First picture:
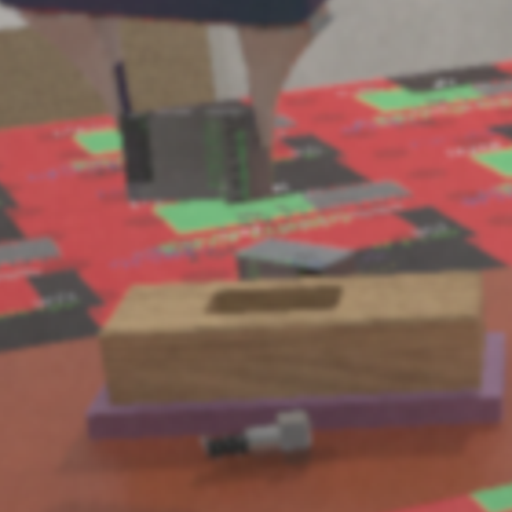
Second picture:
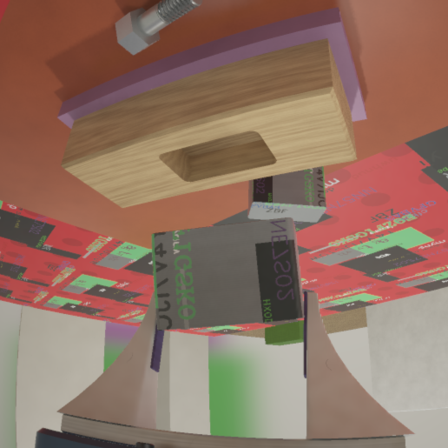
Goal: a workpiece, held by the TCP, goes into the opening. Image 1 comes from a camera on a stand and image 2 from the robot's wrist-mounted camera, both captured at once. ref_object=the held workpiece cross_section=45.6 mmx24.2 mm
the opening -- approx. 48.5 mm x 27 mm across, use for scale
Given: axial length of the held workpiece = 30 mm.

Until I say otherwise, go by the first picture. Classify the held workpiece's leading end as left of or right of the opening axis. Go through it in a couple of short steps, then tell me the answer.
Leading end at (201, 199), opening at (274, 299)
Gap along the axis ≈ 45.6 mm
Pushed straight in, it lands at (217, 321)
Its miss has a component of 59.5 px left
Scale that way ≈ 2.84 px/mm
Offset = 59.5 / 2.84 = 21.0 mm
So: Left

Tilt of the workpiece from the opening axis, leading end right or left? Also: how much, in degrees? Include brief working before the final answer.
Leading end at (201, 199)
30 mm back along its center line: (194, 112)
If it were straight, that would be at (190, 114)
The difference has a component of 3.1 px right
At about 3.03 px/mm, that's 3.1 / 3.03 = 1.0 mm
Its rear end leans asin(1.0 / 30) = 2° that way, so its leading end points left
So: Left, 2 degrees

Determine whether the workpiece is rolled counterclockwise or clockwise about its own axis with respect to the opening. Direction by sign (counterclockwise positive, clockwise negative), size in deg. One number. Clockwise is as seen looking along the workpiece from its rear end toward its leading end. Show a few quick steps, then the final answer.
Across its leading end, its midline runs from (141, 200) to (263, 197)
Matched to the opening, that would run from (135, 202) to (268, 196)
So it's rolled about 14° clockwise
So: -14

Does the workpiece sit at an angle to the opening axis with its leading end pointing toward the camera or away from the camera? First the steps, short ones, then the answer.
If it were straight, the workpiece would be seen about 74° from end-on
It's seen about 86° from end-on
Its rear end leans 86 - 74 = 12° away from the camera, so its leading end points toward the camera
So: Toward

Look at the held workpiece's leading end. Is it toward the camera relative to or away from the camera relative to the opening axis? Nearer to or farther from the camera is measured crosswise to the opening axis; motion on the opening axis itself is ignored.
Toward

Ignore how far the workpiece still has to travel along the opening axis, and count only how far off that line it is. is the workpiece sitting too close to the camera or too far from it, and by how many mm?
too close to the camera, 17.0 mm
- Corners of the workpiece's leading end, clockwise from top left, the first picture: (123, 203), (157, 197), (277, 194), (248, 200)
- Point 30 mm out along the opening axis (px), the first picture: (266, 222)
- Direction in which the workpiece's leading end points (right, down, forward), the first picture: [0.04, 0.98, 0.18]
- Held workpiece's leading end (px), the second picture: (226, 232)
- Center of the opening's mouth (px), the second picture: (217, 158)
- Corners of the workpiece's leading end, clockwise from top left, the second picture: (149, 233), (292, 216), (296, 231), (174, 245)
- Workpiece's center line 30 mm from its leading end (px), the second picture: (234, 323)
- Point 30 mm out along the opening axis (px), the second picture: (213, 221)
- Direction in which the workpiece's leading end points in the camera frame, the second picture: [-0.12, -0.98, 0.18]
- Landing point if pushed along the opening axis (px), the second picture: (232, 122)

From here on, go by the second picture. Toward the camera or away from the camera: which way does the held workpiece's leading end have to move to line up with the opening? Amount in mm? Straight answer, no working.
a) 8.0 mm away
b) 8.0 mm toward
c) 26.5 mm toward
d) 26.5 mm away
d

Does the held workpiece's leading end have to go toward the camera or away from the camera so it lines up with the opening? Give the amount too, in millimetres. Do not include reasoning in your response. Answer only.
Away, 26.5 mm
